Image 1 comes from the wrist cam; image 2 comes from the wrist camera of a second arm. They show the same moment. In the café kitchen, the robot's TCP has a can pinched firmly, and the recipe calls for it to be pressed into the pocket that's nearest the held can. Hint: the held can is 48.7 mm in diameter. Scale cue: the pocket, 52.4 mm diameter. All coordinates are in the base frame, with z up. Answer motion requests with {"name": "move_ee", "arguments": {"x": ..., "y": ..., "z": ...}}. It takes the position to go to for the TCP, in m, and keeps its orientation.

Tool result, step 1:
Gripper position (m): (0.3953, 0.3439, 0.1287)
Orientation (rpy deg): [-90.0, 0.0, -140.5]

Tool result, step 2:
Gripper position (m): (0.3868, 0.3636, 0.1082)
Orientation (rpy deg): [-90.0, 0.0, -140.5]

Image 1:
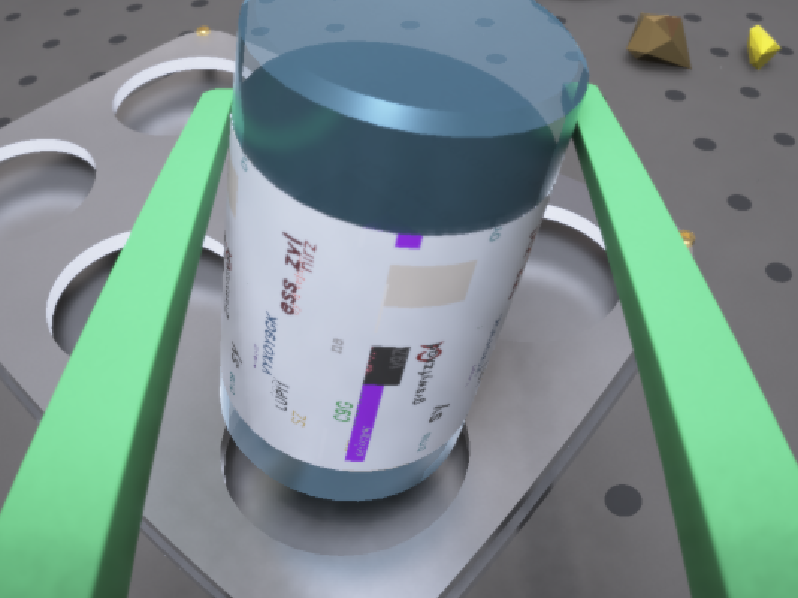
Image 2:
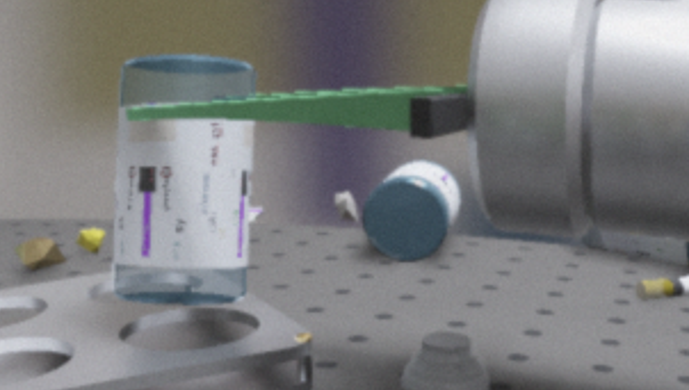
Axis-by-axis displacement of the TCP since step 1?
(-0.0085, 0.0197, -0.0205)
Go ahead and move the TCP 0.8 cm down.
{"name": "move_ee", "arguments": {"x": 0.3868, "y": 0.3636, "z": 0.1002}}
